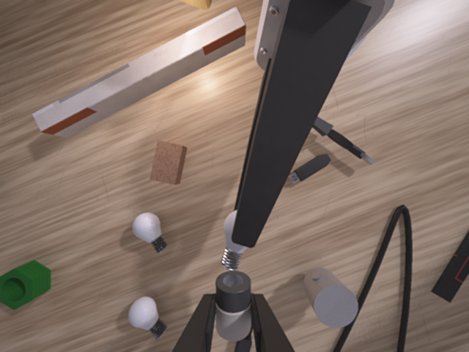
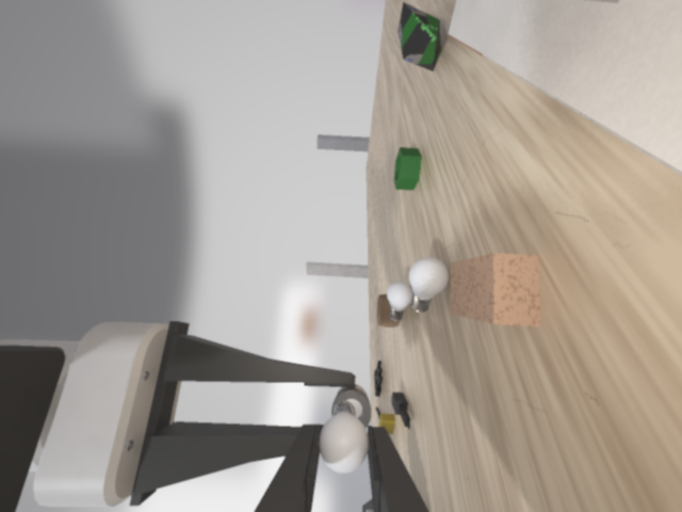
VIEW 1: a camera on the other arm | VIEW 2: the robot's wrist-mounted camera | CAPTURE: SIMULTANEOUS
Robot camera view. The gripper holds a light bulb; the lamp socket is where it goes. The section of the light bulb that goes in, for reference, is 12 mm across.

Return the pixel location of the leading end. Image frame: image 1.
[229, 265]
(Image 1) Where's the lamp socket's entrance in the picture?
[233, 280]
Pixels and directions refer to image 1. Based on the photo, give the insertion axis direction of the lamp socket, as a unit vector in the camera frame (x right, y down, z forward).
[0.00, 1.00, 0.08]
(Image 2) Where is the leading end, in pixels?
[344, 410]
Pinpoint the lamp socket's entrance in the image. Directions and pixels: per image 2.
[351, 411]
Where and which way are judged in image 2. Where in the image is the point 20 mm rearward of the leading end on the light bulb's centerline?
[343, 433]
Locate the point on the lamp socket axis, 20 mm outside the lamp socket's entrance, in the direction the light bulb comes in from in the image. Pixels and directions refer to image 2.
[351, 420]
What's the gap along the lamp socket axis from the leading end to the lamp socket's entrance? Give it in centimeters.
1.23 cm
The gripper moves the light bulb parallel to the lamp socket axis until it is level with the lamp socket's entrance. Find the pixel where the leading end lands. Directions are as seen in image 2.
[345, 406]
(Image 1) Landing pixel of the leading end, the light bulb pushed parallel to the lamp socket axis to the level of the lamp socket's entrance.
[229, 284]
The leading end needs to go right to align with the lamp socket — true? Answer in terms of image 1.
yes
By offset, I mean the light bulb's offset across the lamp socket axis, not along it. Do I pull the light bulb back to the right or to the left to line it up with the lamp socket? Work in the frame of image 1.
right
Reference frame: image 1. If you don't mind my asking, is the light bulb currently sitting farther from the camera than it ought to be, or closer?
closer
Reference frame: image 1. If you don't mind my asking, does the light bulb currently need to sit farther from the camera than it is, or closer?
farther
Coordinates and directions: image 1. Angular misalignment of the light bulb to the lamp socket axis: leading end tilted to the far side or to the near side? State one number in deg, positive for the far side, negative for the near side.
-2
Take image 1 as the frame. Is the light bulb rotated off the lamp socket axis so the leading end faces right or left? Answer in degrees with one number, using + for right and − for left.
-18
